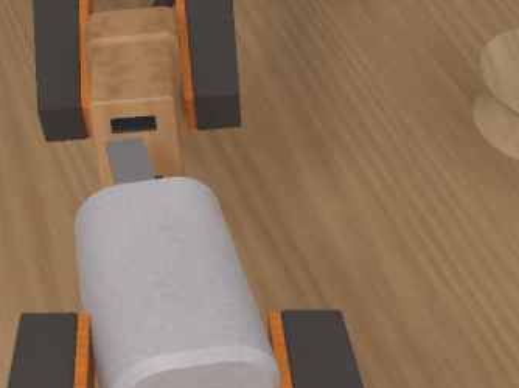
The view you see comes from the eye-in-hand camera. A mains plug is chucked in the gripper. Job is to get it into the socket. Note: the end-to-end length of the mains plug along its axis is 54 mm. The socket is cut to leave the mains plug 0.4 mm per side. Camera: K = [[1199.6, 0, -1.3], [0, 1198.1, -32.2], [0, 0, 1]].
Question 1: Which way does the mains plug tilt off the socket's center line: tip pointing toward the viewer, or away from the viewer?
Toward

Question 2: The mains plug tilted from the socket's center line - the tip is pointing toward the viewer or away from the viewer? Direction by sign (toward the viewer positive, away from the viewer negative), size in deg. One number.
5

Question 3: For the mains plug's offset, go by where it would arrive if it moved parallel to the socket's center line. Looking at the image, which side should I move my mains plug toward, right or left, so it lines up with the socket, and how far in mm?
Right, 2.1 mm

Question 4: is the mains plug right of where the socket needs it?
no

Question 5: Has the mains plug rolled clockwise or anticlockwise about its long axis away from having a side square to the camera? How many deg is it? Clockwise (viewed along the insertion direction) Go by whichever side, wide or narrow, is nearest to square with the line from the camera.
9° clockwise

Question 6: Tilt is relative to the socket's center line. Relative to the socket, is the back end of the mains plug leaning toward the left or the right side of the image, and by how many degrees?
Toward the right side, 11 degrees

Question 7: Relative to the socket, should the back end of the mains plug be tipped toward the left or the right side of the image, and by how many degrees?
Toward the left side, 11 degrees

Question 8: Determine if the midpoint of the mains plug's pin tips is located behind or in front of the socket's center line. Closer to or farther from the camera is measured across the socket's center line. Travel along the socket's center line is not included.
In front

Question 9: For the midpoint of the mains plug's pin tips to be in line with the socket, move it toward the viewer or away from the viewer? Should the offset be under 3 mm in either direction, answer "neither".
neither

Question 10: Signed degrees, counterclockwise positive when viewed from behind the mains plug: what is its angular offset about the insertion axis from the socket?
-3

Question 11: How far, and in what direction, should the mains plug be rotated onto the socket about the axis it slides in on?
3 degrees counterclockwise
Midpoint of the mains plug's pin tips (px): (125, 170)
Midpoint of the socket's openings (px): (137, 154)
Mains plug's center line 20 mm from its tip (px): (148, 253)
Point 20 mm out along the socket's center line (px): (138, 225)
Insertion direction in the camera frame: [0.10, -0.43, 0.90]
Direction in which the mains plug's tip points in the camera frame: [-0.09, -0.51, 0.86]
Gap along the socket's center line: 6.7 mm
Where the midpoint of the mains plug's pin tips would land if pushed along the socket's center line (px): (125, 148)
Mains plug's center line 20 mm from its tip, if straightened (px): (124, 244)
